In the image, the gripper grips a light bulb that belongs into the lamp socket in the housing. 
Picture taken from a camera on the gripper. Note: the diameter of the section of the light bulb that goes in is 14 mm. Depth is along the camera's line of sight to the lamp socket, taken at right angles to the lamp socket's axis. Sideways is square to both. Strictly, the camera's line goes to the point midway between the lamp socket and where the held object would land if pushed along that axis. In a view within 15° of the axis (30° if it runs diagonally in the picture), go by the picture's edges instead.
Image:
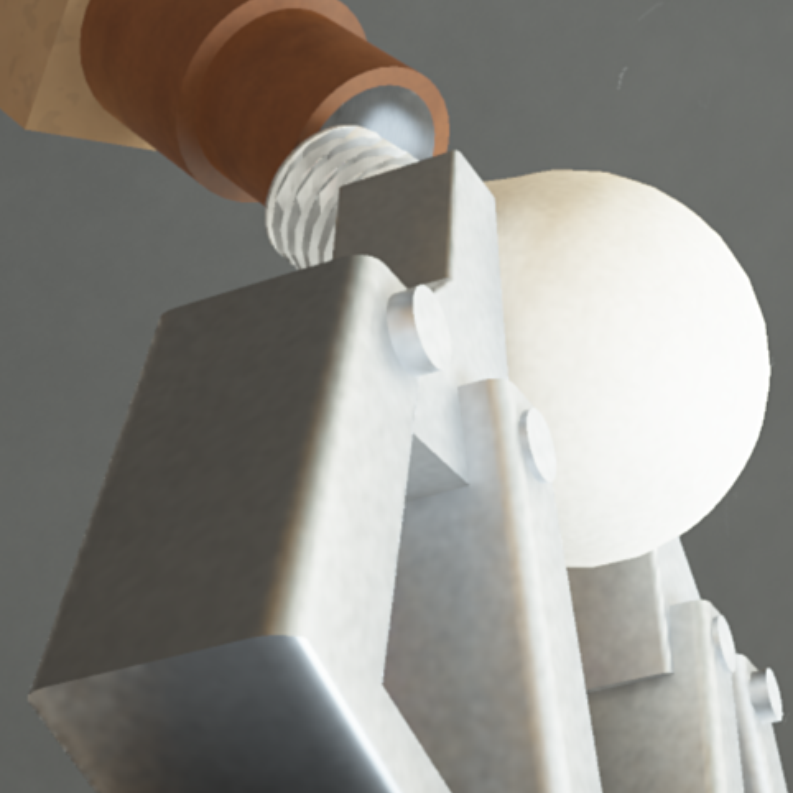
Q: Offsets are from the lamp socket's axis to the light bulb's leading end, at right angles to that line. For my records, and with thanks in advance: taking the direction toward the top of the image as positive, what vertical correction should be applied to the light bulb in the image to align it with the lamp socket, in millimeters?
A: +5 mm
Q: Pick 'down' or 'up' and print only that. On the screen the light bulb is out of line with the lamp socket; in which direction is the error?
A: down
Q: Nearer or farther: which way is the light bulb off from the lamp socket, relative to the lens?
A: Nearer
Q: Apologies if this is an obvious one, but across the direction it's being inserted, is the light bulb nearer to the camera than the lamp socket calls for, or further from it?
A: nearer
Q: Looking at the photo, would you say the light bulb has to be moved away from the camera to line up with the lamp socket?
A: Yes
